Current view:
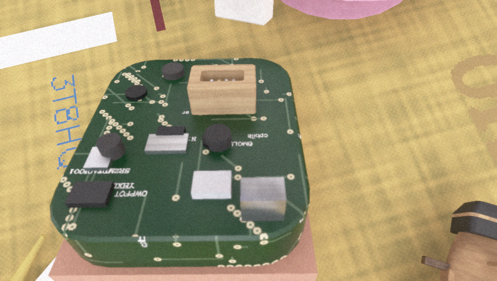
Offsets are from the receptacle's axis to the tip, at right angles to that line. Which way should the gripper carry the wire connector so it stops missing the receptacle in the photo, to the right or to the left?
It should carry it to the left.
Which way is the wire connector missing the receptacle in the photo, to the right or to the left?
It's missing it to the right.
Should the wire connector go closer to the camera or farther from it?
Farther
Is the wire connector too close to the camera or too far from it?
Too close
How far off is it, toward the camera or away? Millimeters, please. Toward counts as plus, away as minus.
+9.5 mm
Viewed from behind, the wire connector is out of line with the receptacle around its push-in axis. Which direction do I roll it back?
Counterclockwise
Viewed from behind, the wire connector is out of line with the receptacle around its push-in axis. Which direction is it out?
Clockwise
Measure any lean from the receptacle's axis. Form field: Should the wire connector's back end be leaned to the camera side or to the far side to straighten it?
The back end should be leaned 3.1° to the camera side.
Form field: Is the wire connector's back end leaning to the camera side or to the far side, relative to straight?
The back end leans 3.1° to the far side.
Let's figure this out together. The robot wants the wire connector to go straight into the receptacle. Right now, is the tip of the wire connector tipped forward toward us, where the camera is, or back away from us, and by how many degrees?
Forward toward us, 3.1 degrees.
